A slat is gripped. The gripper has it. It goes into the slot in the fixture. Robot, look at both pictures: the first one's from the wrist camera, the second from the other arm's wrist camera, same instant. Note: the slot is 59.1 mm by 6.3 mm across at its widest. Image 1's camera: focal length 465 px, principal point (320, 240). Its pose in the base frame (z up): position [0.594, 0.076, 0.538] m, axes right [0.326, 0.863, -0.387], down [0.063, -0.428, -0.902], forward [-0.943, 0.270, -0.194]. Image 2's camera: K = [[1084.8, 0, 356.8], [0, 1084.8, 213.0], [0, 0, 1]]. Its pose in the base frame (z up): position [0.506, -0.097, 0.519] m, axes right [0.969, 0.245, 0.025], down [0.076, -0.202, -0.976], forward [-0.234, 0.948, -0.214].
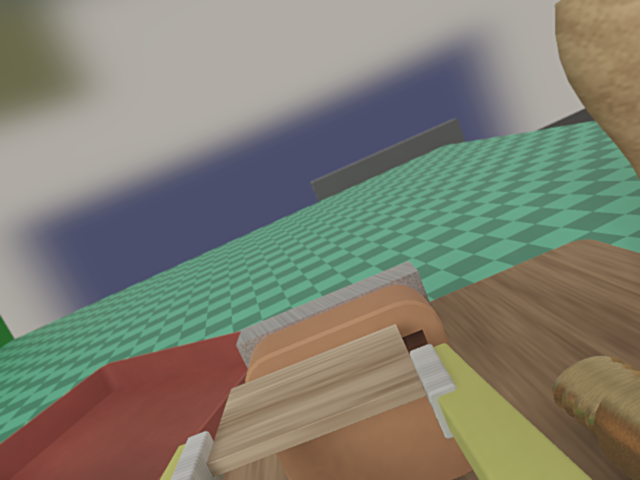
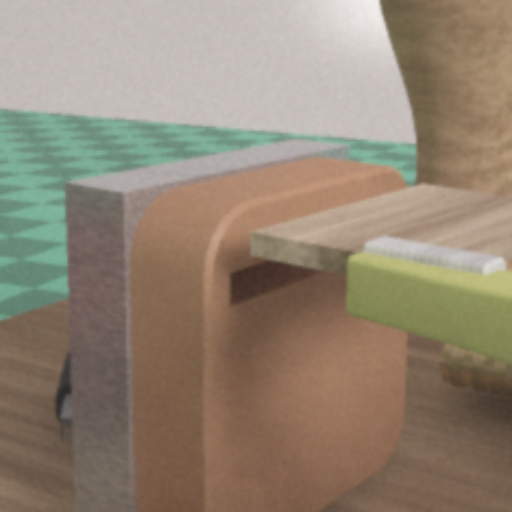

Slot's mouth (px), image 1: (345, 369)
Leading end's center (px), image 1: (314, 362)
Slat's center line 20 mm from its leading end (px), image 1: (315, 395)
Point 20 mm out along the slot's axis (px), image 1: (351, 400)
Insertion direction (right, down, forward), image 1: [-0.03, -0.20, 0.98]
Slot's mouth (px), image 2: (323, 257)
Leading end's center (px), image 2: (345, 215)
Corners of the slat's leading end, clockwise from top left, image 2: (249, 231), (422, 183), (421, 202), (249, 255)
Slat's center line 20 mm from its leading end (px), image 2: (436, 231)
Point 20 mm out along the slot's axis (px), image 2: (408, 273)
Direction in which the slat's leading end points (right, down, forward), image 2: [-0.83, -0.14, 0.54]
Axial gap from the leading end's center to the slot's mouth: 9.7 mm
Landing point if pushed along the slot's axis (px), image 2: (303, 208)
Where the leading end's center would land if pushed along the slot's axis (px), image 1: (314, 349)

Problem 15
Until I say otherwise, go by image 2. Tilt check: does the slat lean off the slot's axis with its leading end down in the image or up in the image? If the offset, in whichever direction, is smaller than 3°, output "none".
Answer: none

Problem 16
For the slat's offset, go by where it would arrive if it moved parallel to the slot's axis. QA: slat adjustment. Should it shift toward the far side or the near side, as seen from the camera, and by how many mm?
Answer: Far side, 9.9 mm

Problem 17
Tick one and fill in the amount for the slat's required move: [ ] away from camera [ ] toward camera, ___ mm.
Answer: Away from camera, 9.9 mm

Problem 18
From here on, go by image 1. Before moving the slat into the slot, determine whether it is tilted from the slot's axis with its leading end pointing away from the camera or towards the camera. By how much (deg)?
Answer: 0°

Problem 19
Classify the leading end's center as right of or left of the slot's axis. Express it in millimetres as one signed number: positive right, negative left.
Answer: -9.9

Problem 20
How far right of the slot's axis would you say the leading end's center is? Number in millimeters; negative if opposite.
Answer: -9.9

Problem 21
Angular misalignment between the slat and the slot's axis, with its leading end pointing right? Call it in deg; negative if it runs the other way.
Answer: 1
